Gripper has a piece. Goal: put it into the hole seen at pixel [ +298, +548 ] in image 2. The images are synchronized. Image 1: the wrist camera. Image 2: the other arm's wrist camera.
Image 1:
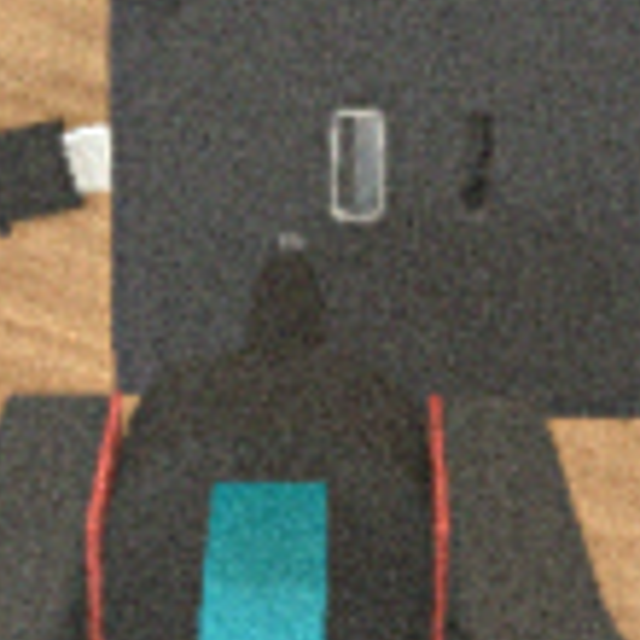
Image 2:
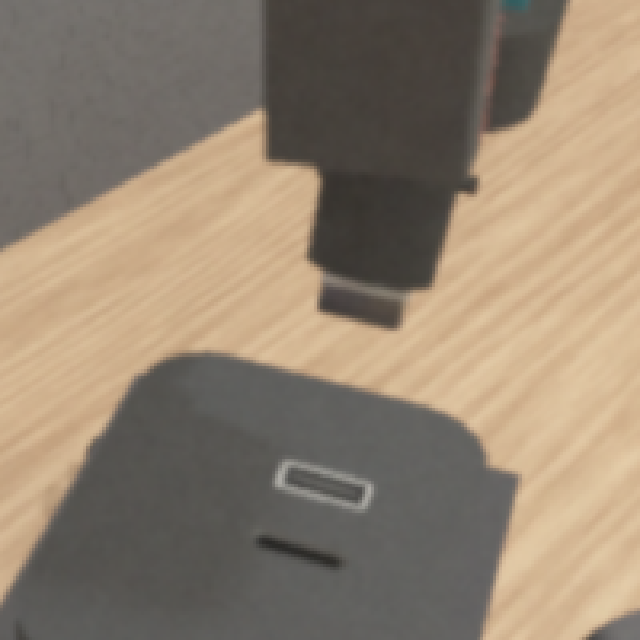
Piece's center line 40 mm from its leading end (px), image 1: (271, 552)
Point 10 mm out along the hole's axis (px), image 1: (484, 207)
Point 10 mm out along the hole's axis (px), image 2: (309, 497)
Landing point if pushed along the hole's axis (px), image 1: (294, 172)
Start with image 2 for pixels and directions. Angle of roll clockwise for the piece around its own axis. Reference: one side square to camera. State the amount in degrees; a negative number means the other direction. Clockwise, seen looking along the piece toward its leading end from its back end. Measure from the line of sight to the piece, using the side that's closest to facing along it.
6
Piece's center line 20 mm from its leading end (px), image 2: (387, 188)
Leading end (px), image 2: (358, 318)
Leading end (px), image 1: (288, 284)
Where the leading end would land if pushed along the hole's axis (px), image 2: (328, 452)
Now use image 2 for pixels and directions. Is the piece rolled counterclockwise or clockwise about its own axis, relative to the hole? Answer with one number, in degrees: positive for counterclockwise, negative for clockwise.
0
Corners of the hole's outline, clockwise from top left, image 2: (258, 530), (344, 554), (340, 567), (253, 541)
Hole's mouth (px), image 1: (477, 166)
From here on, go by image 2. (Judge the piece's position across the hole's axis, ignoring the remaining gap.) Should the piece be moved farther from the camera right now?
No
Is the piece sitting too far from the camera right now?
Yes
